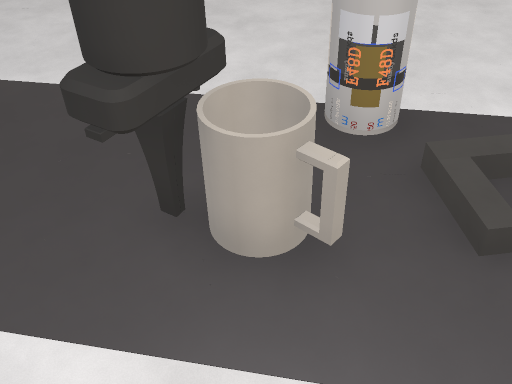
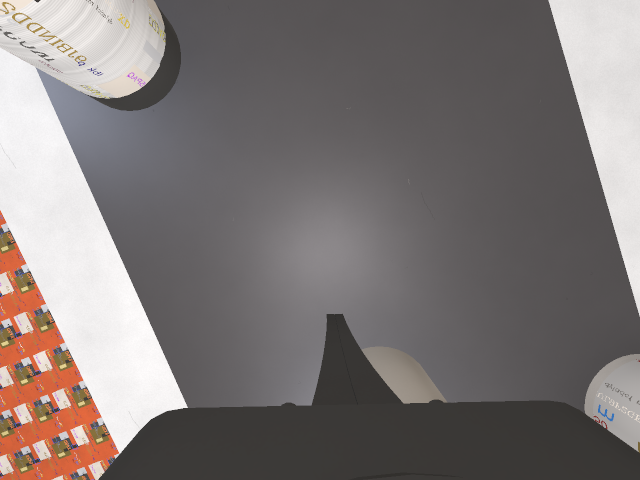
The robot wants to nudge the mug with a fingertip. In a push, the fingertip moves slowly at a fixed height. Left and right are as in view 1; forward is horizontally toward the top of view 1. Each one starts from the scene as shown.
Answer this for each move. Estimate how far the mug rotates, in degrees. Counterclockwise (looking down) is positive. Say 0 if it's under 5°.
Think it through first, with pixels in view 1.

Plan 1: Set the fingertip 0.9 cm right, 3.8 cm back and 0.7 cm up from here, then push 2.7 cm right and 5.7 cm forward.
Center of mass: (265, 179)
Path: (178, 241) to (225, 185)
Looking along the push, its line passes 3.8 cm left of the center of mass.
Pushing on the left turns it clockwise.
Answer: -43

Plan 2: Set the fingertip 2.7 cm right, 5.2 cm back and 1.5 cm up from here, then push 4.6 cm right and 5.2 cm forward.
Center of mass: (265, 179)
Path: (204, 247) to (278, 192)
Looking along the push, its line passes 0.1 cm right of the center of mass.
That leaves almost no lever to turn it.
Answer: 0

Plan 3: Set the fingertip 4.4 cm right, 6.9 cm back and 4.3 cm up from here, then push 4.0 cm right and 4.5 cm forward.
Center of mass: (265, 179)
Path: (229, 232) to (297, 179)
Looking along the push, its line passes 2.5 cm right of the center of mass.
Pushing on the right turns it counterclockwise.
Answer: 29
